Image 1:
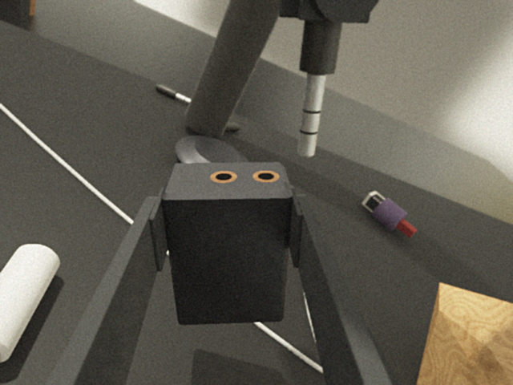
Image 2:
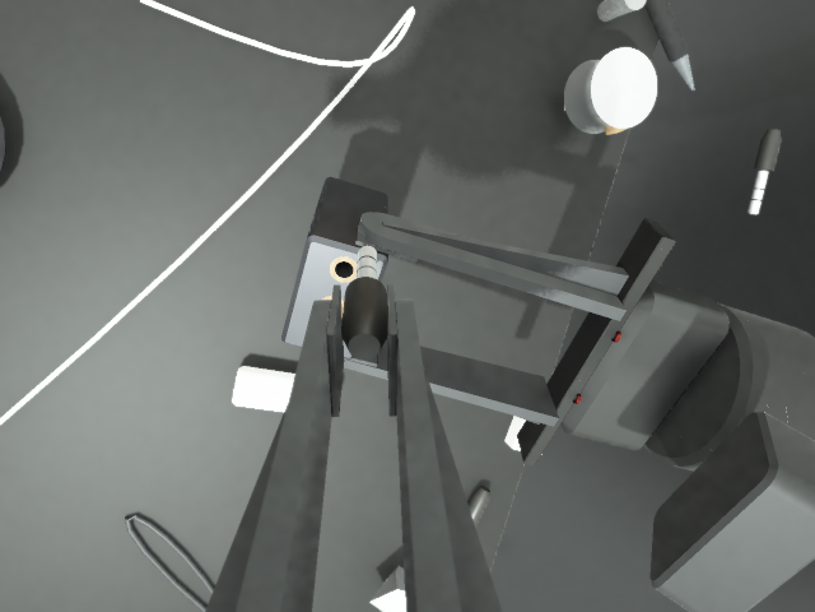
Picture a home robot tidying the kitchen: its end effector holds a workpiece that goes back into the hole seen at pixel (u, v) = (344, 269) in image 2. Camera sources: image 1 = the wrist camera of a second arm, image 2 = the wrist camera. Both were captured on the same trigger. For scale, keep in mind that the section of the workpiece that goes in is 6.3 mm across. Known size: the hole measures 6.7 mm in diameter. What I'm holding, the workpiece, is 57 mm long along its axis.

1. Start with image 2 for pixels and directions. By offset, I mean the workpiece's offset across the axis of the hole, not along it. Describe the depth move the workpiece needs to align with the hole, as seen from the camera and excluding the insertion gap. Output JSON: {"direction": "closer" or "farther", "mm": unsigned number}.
{"direction": "farther", "mm": 13.0}
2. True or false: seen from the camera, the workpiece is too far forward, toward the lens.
True
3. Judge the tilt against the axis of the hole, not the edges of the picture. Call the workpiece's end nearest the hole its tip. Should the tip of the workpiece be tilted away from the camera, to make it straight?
No
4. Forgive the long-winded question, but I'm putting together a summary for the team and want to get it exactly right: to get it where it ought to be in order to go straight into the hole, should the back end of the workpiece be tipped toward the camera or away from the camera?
Away
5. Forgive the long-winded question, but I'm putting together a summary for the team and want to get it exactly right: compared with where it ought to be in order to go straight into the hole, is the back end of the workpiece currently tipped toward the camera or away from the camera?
Toward
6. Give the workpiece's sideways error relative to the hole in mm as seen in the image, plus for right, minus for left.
+7.3 mm
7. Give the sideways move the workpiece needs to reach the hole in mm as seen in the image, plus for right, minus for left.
-7.3 mm
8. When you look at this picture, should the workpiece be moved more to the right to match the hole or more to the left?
left
